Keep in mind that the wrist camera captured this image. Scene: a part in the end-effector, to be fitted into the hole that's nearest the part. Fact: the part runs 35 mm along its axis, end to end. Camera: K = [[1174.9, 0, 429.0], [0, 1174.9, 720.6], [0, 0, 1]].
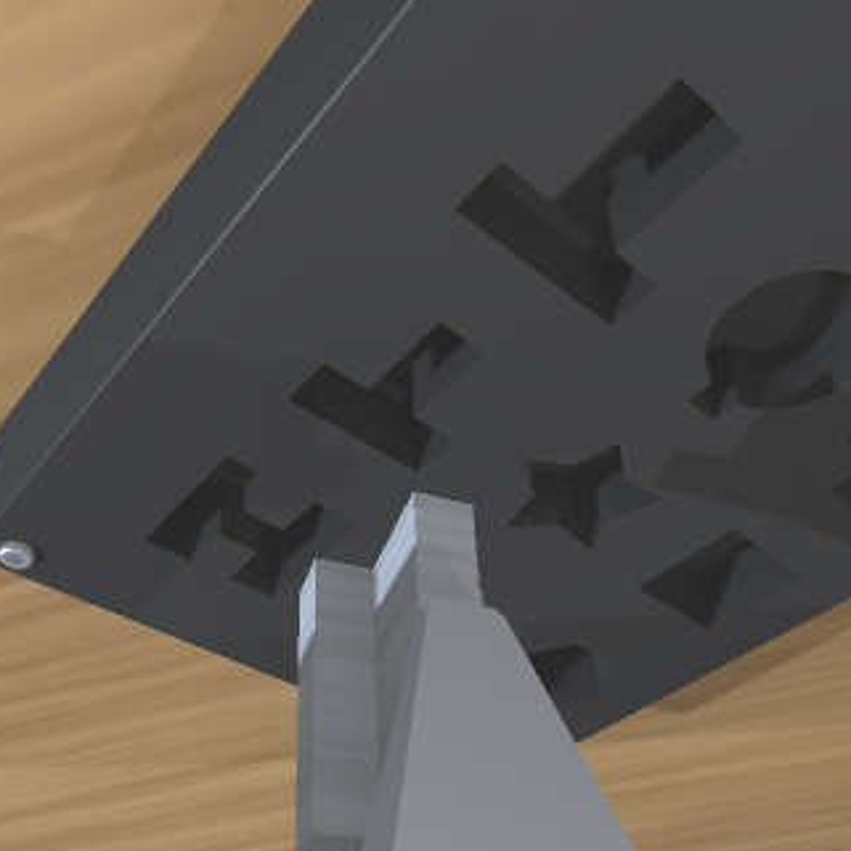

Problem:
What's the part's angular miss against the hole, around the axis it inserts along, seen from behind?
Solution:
20 degrees counterclockwise
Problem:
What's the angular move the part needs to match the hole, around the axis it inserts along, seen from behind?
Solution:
20 degrees clockwise
